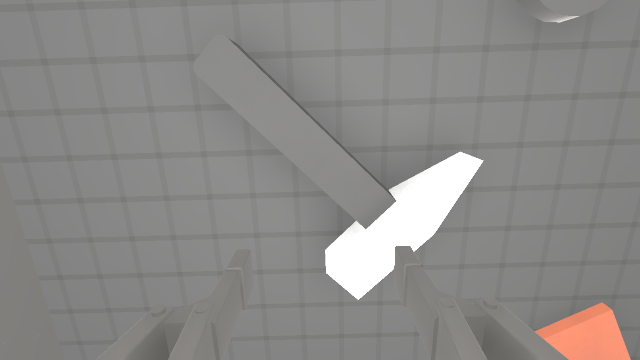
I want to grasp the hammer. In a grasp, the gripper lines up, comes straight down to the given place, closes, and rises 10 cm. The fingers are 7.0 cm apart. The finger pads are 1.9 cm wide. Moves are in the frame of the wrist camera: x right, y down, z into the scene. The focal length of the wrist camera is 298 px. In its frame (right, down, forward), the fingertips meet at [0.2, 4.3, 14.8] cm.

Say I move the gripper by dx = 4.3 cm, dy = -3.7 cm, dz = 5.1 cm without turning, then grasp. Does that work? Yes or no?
No

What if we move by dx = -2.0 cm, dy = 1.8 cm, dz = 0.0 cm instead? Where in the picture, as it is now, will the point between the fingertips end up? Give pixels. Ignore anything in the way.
[282, 303]

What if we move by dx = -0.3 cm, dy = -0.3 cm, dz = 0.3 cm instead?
[316, 258]

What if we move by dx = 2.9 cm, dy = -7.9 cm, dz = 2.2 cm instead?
[374, 116]

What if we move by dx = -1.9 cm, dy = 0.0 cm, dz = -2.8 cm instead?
[276, 287]

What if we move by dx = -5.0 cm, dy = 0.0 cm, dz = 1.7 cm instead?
[233, 257]

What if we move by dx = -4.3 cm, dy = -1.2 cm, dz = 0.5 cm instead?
[238, 240]
